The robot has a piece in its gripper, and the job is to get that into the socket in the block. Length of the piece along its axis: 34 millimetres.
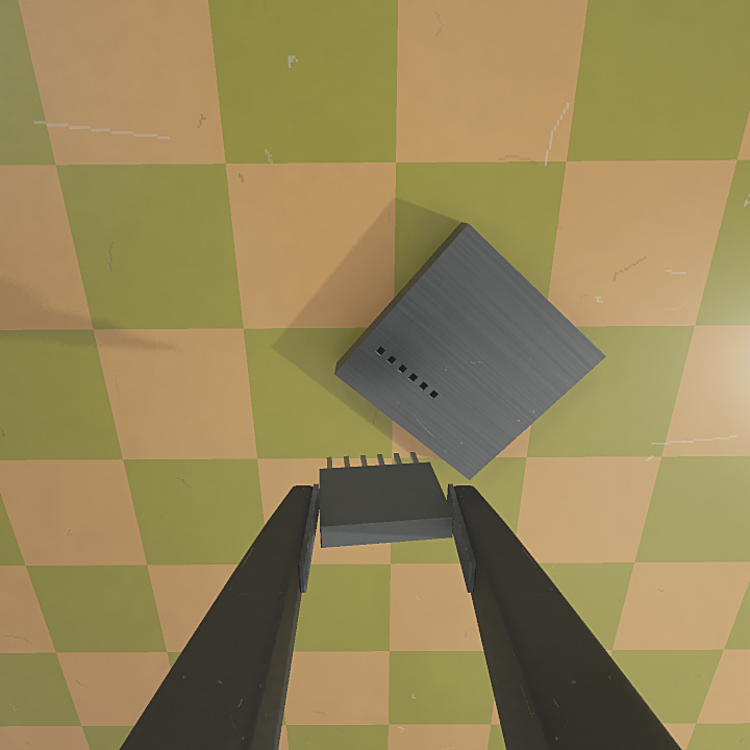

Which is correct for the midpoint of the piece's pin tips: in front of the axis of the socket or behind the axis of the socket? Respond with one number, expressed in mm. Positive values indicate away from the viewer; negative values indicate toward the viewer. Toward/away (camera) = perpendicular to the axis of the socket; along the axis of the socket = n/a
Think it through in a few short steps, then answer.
Leading end at [371, 456], socket at [407, 373]
Gap along the axis ≈ 30.4 mm
Pushed straight in, it lands at [370, 412]
Its miss has a component of 35.4 px away from the viewer
Scale that way ≈ 2.55 px/mm
Offset = 35.4 / 2.55 = 13.9 mm
Answer: 13.9
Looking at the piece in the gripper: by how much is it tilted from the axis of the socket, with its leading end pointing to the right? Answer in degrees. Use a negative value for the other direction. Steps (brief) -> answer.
Leading end at [371, 456]
30 mm back along its center line: [385, 521]
If it were straight, that would be at [371, 522]
The difference has a component of 13.5 px to the right
At about 4.13 px/mm, that's 13.5 / 4.13 = 3.3 mm
Its back end leans asin(3.3 / 30) = 6° that way, so its leading end points to the left
Answer: -6
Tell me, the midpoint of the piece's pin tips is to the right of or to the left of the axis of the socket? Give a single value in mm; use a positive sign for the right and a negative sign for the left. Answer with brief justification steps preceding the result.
Leading end at [371, 456], socket at [407, 373]
Gap along the axis ≈ 30.4 mm
Pushed straight in, it lands at [370, 412]
Its miss has a component of 40.8 px to the left
Scale that way ≈ 2.78 px/mm
Offset = 40.8 / 2.78 = 14.7 mm
Answer: -14.7
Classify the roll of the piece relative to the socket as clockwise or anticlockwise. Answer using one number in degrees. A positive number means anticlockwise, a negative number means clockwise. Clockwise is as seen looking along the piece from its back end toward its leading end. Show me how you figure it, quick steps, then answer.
Across its leading end, its midline runs from [326, 459] to [414, 454]
Matched to the socket, that would run from [336, 432] to [403, 479]
So it's rolled about 41° anticlockwise
Answer: 41
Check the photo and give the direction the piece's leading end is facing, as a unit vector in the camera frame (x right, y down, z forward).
[-0.11, -0.35, 0.93]
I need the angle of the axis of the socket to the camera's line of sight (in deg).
22
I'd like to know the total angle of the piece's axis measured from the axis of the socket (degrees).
6
